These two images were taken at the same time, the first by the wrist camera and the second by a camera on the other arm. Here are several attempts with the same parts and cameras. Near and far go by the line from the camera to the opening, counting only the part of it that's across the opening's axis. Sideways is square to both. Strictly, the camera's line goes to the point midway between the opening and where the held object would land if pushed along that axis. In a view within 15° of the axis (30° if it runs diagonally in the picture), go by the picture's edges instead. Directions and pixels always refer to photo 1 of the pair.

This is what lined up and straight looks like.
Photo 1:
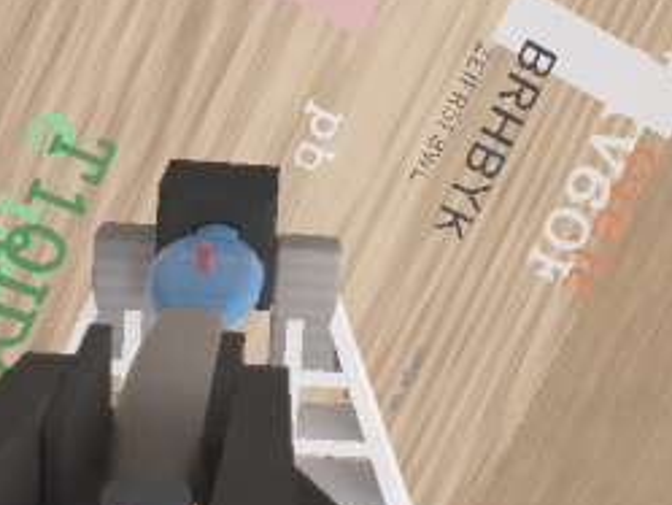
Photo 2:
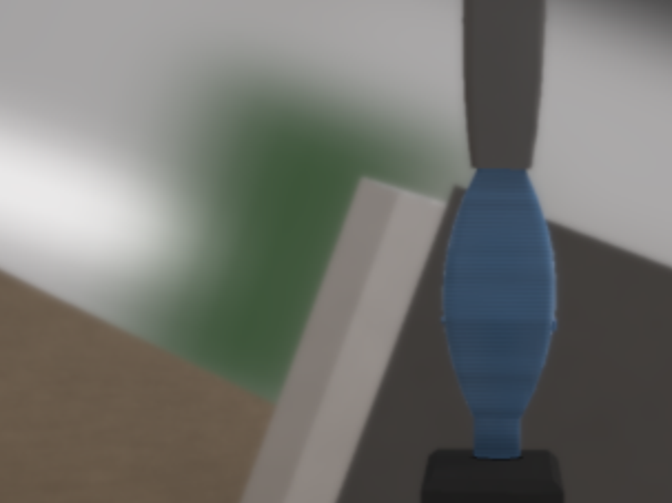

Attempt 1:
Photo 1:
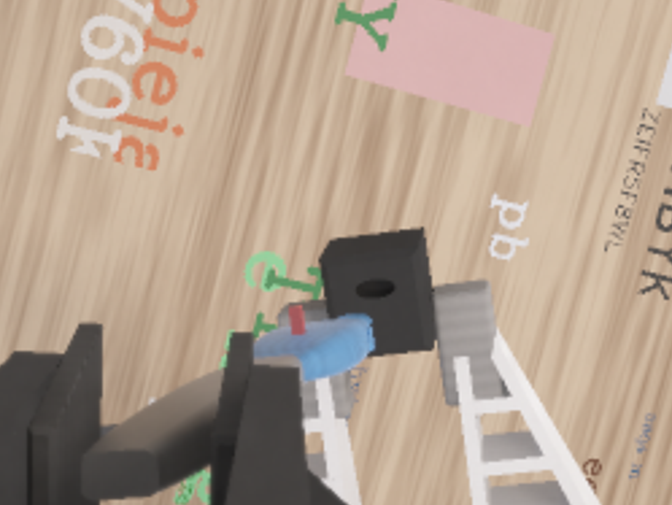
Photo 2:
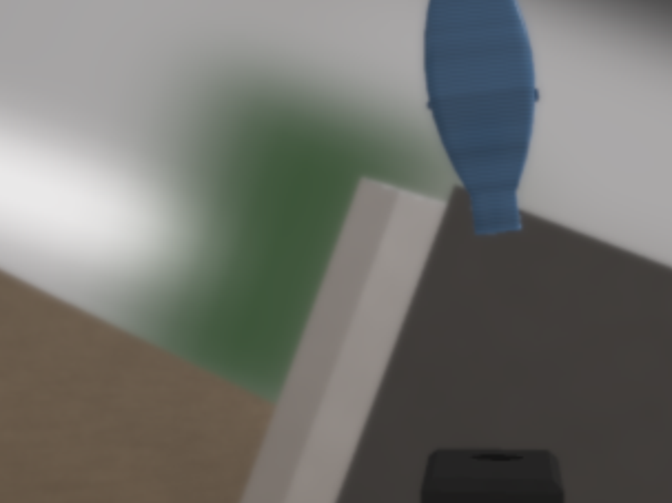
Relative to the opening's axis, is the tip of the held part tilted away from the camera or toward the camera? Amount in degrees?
away, 3 deg

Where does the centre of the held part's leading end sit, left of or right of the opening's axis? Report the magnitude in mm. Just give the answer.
left, 1.3 mm

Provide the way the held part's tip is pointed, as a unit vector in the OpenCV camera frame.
[0.23, -0.10, 0.97]

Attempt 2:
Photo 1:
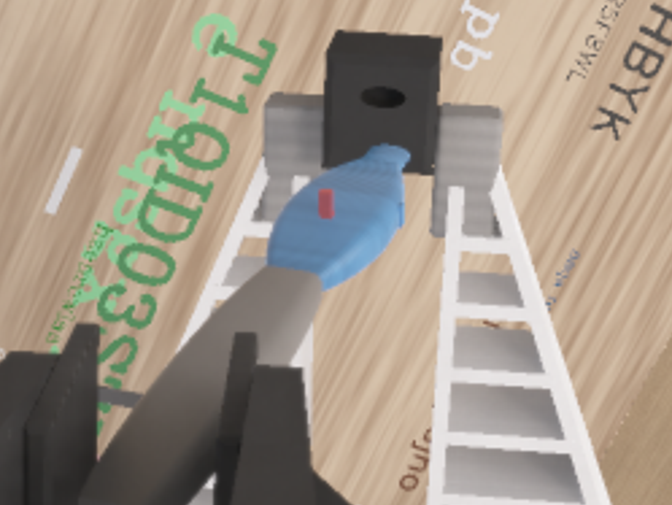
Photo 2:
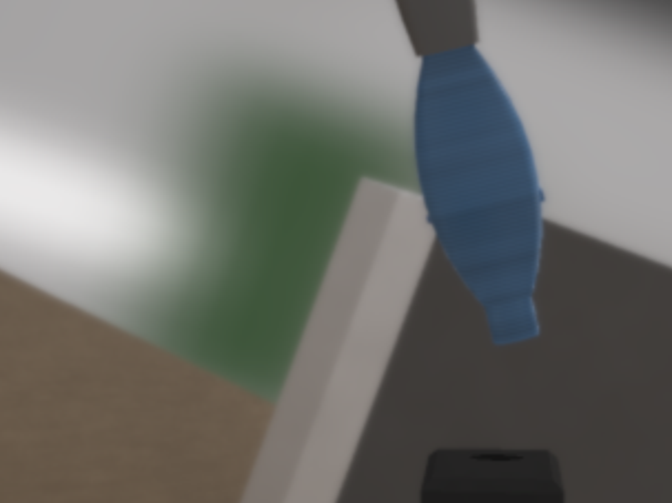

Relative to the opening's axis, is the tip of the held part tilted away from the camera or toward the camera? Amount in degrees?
toward, 11 deg

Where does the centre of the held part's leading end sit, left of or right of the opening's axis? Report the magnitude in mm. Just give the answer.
right, 2.7 mm

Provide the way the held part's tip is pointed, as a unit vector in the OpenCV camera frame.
[0.31, -0.46, 0.83]

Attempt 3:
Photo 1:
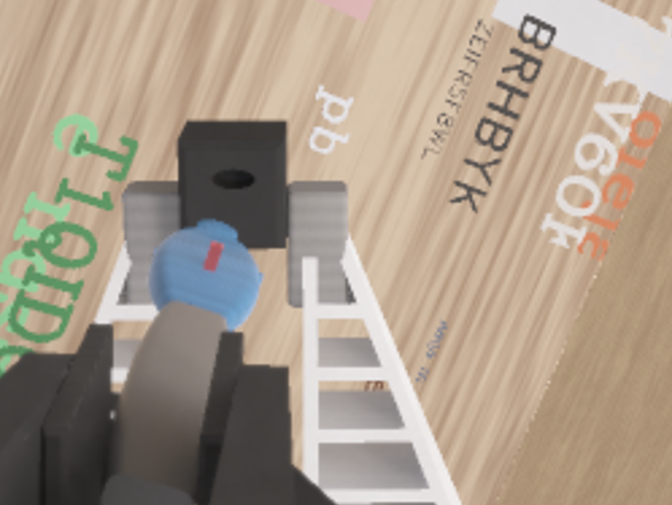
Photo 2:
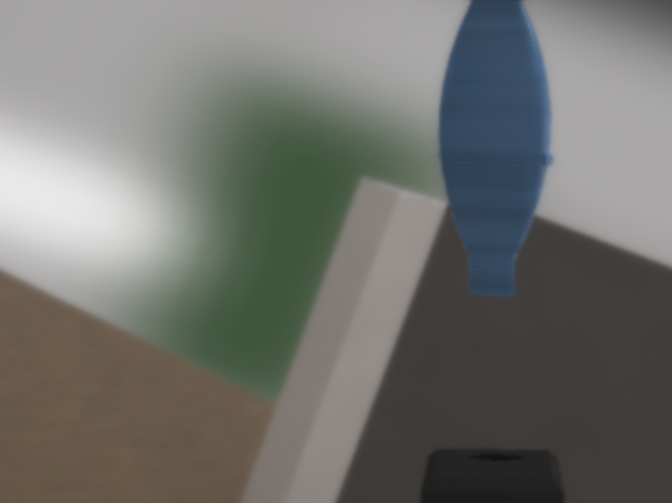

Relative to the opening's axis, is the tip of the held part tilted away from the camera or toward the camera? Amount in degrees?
toward, 1 deg

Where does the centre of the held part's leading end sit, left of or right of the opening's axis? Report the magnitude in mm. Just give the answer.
left, 0.4 mm

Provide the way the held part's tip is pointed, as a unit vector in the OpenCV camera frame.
[-0.05, -0.30, 0.95]

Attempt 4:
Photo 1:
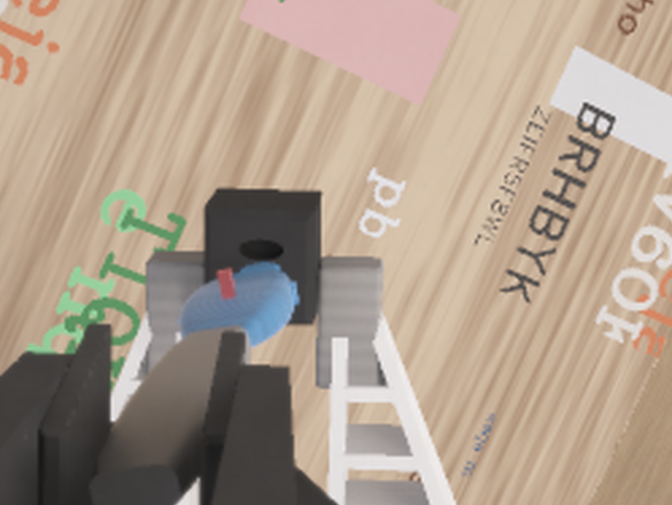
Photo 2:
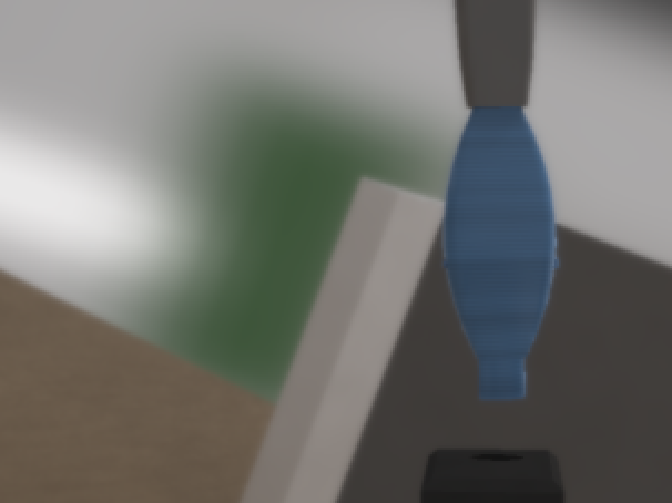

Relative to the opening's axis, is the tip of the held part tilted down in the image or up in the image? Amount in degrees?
down, 1 deg

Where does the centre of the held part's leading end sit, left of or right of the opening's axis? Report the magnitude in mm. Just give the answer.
right, 0.6 mm

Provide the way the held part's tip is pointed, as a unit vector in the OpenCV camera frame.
[0.04, -0.21, 0.98]
